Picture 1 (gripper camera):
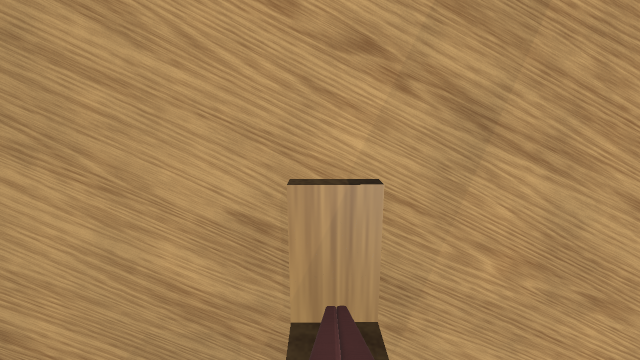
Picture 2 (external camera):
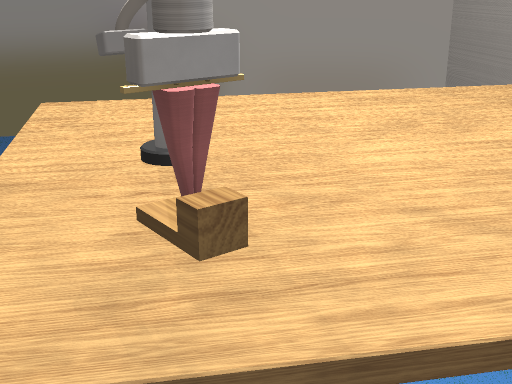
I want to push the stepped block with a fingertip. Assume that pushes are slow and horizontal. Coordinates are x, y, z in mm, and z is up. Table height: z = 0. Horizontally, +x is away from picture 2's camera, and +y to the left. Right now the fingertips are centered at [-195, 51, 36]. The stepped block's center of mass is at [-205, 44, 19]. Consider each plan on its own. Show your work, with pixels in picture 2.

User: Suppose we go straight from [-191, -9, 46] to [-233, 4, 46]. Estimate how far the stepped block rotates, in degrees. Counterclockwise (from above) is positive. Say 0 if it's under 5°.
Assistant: Center of mass: [198, 221]
Path: [249, 191] to [235, 205]
Looking along the push, its line passes 46 mm left of the center of mass.
Pushing on the left turns it clockwise.
Answer: -17

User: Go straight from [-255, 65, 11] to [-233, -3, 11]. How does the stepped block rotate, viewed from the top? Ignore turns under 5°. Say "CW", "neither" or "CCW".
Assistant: Center of mass: [198, 221]
Path: [170, 248] to [243, 238]
Looking along the push, its line passes 41 mm right of the center of mass.
Pushing on the right turns it counterclockwise.
Answer: CCW
